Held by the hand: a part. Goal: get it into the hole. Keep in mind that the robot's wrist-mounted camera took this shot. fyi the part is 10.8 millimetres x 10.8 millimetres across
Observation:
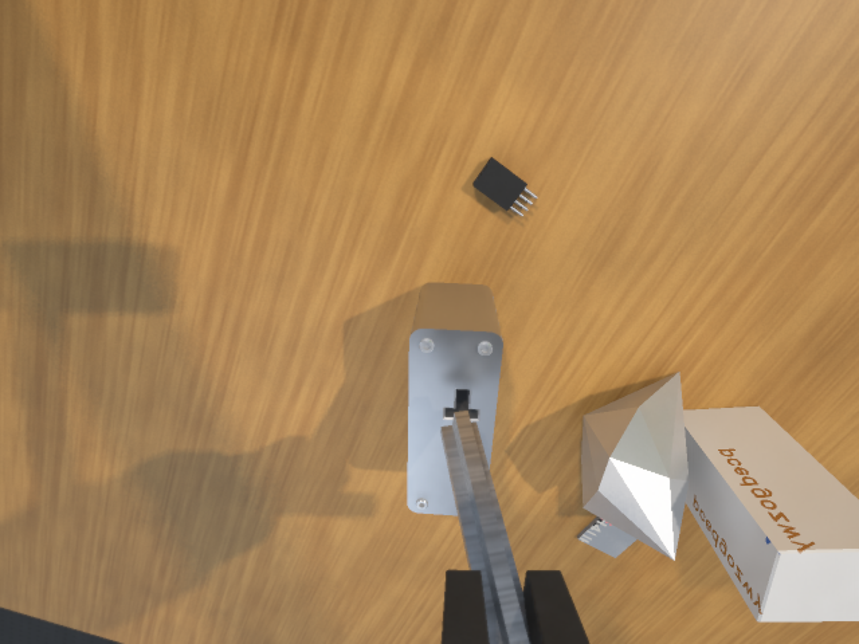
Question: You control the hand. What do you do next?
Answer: Swing the part's back end 12° left and 25° towards the camera, pivoting on its tip. Move the part 0.9 mm right and 4.7 mm away from the camera. Then guide it straight in.
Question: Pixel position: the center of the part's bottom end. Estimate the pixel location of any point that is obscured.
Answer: (459, 420)
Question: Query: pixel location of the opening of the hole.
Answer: (462, 405)
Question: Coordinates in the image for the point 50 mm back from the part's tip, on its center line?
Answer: (508, 620)
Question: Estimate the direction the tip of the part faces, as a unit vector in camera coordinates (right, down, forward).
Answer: [-0.17, -0.74, 0.65]
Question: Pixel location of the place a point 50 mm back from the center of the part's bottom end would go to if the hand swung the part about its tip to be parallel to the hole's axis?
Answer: (460, 579)
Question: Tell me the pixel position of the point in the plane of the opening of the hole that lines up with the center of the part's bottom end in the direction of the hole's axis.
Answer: (459, 393)
